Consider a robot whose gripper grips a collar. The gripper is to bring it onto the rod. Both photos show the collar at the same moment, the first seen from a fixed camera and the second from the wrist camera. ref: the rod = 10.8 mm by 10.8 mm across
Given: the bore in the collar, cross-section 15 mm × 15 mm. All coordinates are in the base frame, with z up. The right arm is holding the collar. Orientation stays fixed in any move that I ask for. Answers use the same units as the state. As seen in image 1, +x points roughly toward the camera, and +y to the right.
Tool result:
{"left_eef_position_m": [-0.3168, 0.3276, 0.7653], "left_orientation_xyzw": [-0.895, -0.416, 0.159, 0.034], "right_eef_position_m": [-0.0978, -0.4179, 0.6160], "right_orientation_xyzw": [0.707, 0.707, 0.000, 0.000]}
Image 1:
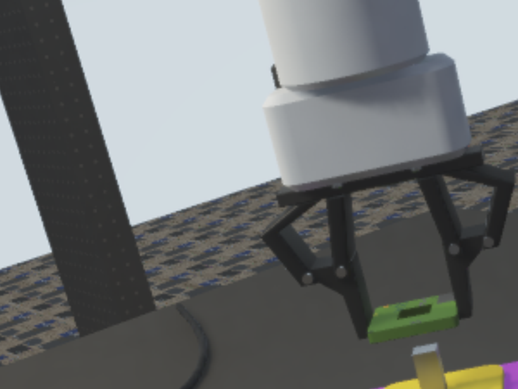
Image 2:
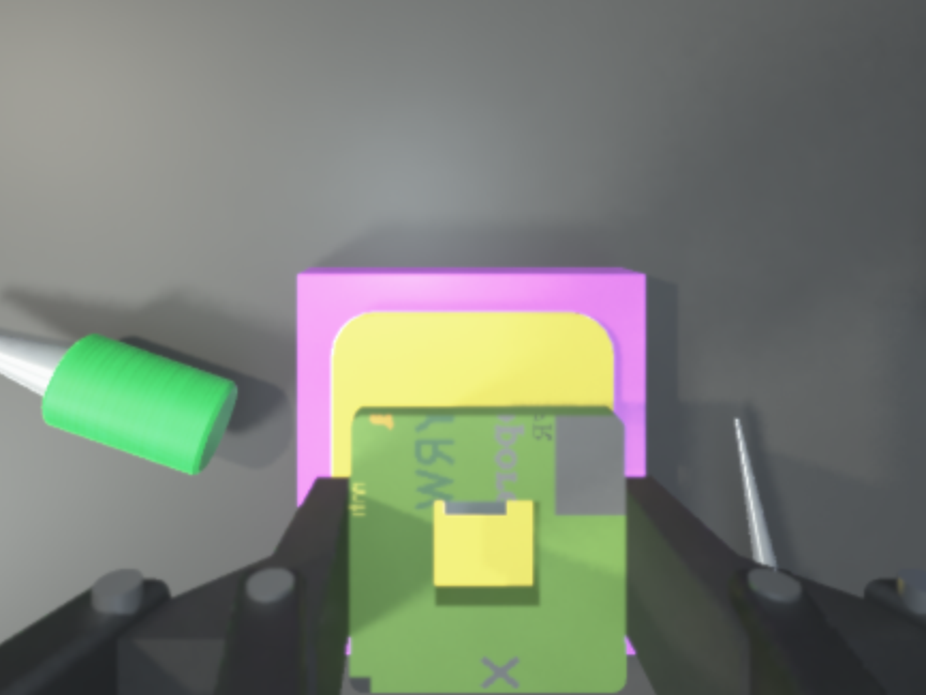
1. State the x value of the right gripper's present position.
-0.0978
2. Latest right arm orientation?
[0.707, 0.707, 0.000, 0.000]
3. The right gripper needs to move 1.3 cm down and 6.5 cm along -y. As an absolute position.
[-0.0978, -0.4829, 0.6030]
